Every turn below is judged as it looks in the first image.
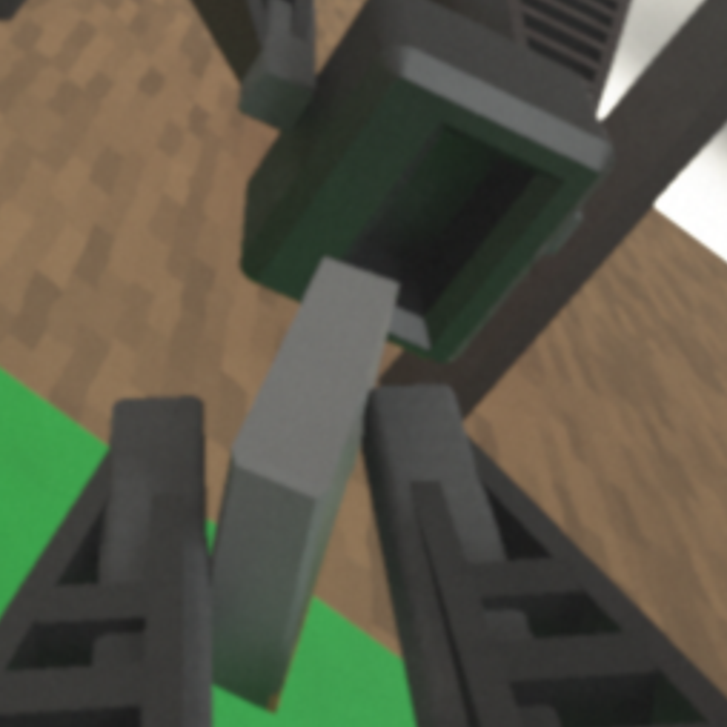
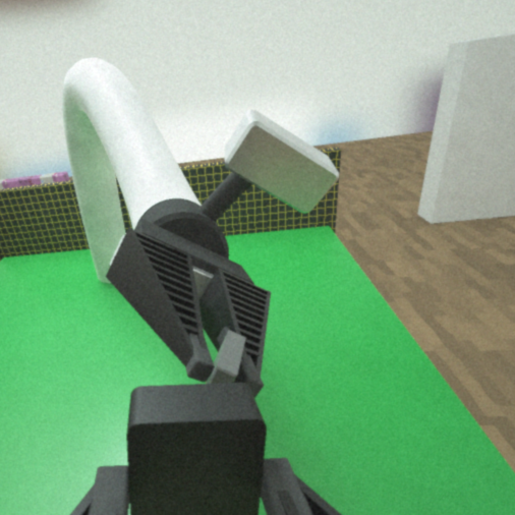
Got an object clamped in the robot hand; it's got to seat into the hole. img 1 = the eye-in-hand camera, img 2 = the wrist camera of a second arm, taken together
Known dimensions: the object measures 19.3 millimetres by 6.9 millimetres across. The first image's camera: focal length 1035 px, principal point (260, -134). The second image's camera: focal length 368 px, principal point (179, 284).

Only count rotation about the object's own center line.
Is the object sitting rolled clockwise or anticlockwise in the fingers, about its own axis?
clockwise
